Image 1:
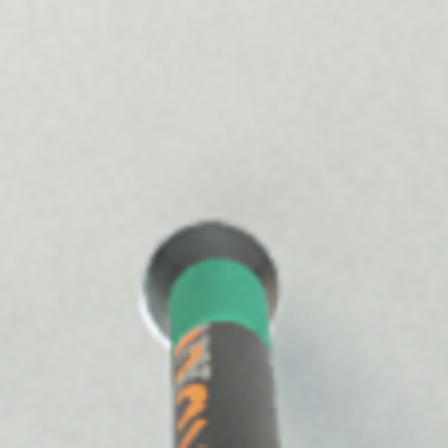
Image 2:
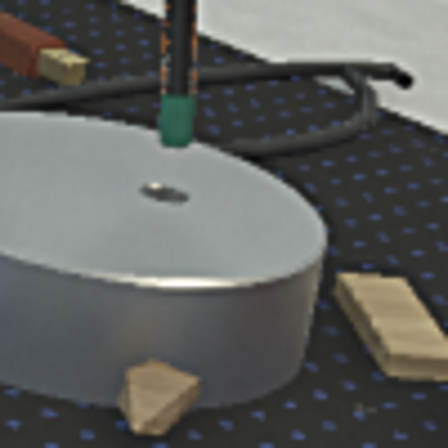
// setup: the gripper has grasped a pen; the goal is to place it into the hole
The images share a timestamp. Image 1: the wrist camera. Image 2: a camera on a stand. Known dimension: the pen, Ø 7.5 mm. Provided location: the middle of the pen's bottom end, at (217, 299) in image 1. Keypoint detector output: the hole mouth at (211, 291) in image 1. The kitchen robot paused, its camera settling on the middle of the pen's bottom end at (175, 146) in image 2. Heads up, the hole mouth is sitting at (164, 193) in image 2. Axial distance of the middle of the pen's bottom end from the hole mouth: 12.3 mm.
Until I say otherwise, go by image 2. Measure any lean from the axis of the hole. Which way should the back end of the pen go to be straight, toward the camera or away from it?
Toward the camera, by 7°.
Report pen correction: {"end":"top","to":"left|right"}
{"end":"top","to":"right"}
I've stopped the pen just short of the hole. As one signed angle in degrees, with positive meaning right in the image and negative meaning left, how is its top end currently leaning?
-8°
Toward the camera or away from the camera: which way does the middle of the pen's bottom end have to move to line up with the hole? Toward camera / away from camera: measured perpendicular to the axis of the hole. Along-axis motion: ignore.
away
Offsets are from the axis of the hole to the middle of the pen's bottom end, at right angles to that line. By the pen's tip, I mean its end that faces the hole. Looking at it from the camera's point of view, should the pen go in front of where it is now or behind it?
behind
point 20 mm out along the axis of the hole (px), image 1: (204, 353)
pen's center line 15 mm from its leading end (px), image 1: (222, 383)
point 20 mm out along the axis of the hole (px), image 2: (179, 111)
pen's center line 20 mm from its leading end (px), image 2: (178, 59)
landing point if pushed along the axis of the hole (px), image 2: (166, 197)
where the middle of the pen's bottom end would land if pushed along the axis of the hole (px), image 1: (220, 263)
